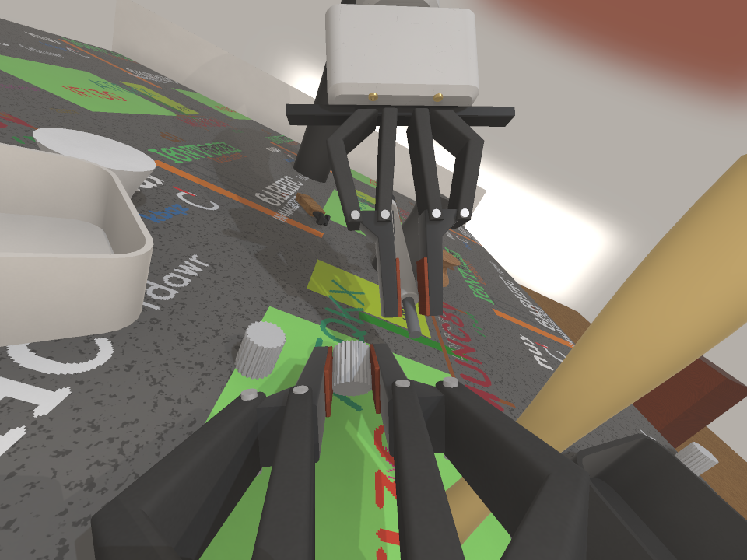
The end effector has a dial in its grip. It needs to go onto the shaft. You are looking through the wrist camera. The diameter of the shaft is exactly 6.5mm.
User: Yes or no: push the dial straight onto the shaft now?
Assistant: No. Tilt the dial's back end 2° right and 5° toward the camera, pivoting on its leading end. Shift the dial 3.2 cm right and 0.6 cm away from the camera. Then guide it straight on.

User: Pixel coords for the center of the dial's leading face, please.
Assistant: (351,349)

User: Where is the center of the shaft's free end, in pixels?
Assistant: (415,334)

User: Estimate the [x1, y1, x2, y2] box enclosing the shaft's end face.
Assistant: [408, 331, 421, 338]

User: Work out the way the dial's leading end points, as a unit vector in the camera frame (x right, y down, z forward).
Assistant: [-0.05, -0.77, 0.64]

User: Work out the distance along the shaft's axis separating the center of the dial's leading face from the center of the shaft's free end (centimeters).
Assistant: 0.8 cm

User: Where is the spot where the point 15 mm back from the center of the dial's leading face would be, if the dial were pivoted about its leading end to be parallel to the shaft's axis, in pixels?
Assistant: (352,378)

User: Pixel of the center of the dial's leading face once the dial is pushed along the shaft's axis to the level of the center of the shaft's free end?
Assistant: (351,335)
